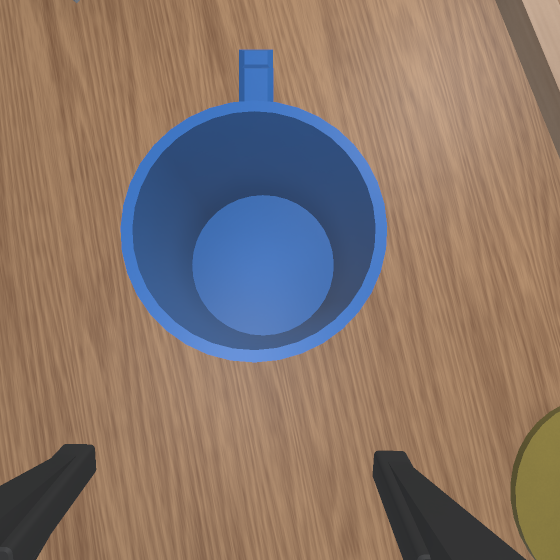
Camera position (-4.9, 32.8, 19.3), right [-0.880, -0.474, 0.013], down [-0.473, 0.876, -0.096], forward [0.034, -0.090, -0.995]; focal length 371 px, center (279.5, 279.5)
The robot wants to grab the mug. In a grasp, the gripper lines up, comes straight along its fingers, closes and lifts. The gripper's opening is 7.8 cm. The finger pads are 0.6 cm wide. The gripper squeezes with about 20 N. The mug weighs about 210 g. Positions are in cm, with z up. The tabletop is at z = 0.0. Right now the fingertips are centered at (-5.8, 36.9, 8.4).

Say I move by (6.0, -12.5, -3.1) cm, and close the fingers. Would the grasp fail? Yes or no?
No
